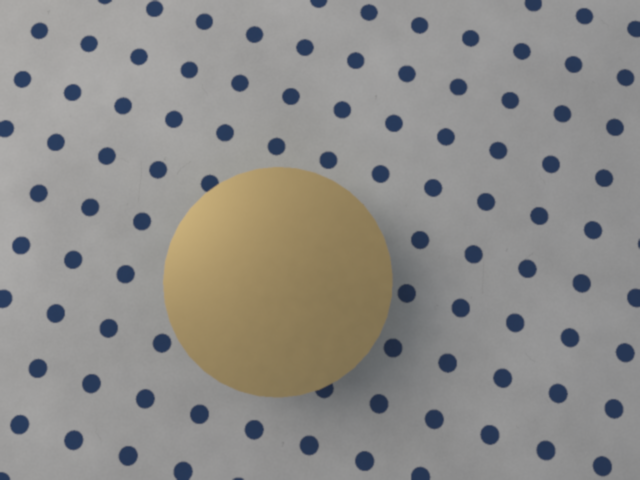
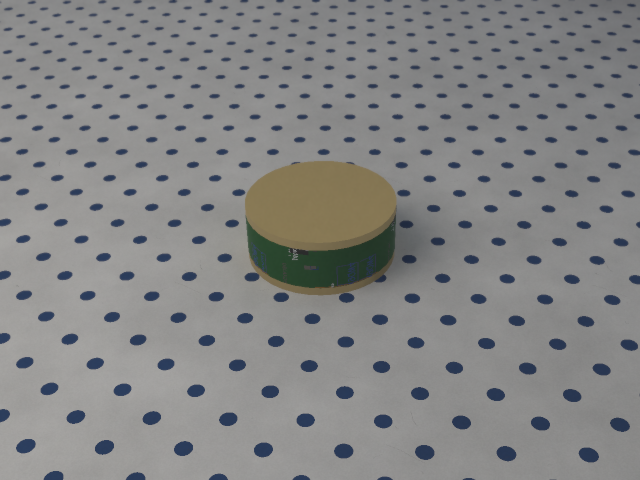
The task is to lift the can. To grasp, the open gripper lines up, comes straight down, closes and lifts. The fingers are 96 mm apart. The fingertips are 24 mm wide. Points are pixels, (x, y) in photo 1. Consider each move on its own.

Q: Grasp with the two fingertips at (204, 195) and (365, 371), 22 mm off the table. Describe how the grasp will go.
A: It's held firmly, and lifts cleanly.

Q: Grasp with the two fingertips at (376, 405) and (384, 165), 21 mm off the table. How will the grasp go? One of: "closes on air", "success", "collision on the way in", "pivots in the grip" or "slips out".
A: slips out

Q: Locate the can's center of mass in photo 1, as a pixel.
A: (282, 279)

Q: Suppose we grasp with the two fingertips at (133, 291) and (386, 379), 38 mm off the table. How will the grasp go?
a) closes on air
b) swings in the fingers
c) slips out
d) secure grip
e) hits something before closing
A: a

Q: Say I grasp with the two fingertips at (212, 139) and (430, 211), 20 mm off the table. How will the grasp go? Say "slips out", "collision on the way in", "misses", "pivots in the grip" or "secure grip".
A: slips out

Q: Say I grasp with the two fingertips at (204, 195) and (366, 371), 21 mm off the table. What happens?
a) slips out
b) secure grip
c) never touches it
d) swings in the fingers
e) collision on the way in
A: b

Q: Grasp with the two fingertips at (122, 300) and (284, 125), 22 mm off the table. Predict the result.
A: It slips out as the fingers close.

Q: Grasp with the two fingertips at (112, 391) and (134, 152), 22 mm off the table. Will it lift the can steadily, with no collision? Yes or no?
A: No

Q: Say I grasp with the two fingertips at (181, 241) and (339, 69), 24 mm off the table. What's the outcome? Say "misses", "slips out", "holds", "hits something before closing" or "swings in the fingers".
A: hits something before closing

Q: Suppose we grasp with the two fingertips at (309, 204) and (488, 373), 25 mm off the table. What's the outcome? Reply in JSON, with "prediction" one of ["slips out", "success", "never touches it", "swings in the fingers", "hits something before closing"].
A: {"prediction": "hits something before closing"}

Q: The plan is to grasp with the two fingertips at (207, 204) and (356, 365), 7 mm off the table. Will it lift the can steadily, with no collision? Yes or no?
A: Yes

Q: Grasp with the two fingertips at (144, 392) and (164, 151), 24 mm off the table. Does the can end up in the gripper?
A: No
